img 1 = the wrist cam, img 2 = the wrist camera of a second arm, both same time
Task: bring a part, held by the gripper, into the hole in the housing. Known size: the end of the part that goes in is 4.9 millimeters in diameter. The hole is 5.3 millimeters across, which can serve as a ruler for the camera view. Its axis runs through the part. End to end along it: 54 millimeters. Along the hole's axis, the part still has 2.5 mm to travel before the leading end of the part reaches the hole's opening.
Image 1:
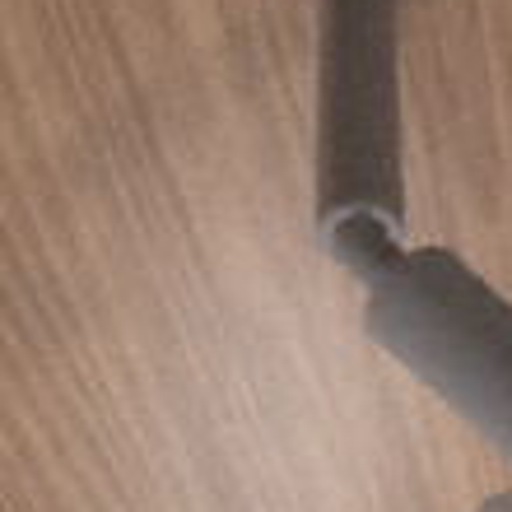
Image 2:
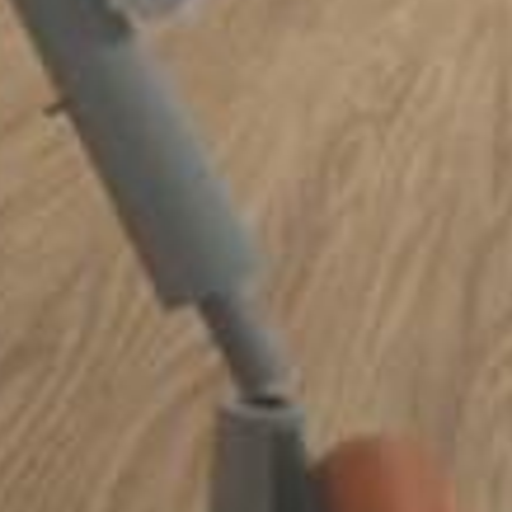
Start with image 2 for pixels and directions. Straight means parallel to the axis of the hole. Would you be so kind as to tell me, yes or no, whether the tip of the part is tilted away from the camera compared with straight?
No
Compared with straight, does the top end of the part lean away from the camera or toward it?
away
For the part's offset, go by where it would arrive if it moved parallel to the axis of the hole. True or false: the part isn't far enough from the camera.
True
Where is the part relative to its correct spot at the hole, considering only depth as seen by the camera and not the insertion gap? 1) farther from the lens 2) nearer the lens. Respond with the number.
2
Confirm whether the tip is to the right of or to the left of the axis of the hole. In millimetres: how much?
0.2 mm right
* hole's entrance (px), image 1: x=360, y=238
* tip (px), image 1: x=350, y=239
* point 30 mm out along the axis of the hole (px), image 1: x=367, y=478
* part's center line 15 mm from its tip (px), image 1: x=443, y=323
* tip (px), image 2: x=264, y=383
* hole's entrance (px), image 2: x=260, y=400
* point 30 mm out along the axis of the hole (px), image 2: x=285, y=94
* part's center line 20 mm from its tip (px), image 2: x=166, y=197
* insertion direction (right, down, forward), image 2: [-0.06, 0.97, 0.22]
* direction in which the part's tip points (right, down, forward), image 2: [0.47, 0.88, 0.03]
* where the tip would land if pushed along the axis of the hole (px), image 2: x=262, y=408
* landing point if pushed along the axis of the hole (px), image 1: x=350, y=221
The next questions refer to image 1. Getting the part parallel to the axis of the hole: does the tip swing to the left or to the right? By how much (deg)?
32° right
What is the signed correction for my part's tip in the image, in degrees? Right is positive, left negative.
32°
